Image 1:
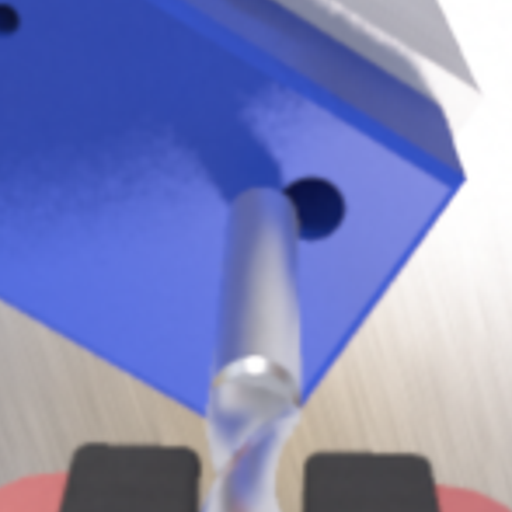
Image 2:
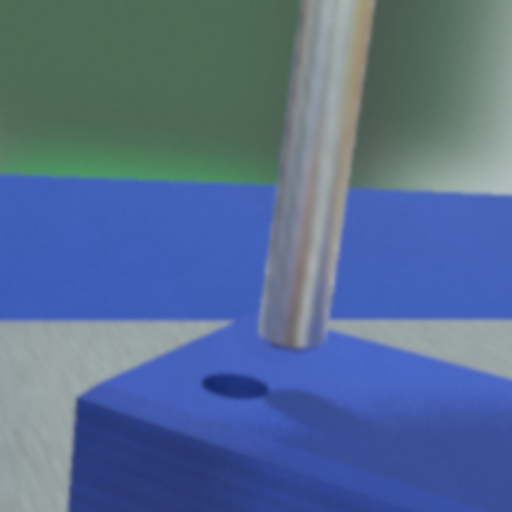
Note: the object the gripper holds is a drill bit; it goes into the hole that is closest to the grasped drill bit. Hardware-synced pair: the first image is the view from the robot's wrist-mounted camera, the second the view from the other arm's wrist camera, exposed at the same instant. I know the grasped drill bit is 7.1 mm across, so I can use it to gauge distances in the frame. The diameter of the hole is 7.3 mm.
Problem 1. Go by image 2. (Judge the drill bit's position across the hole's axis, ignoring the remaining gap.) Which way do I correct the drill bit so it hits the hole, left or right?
left
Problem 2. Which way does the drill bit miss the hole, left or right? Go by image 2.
right
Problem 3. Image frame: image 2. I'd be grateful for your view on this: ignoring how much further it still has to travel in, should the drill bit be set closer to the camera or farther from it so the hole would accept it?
farther
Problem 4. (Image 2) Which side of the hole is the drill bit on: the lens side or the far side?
the lens side
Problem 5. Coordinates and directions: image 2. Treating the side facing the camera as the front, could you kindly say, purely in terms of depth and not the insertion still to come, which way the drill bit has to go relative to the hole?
Toward the back
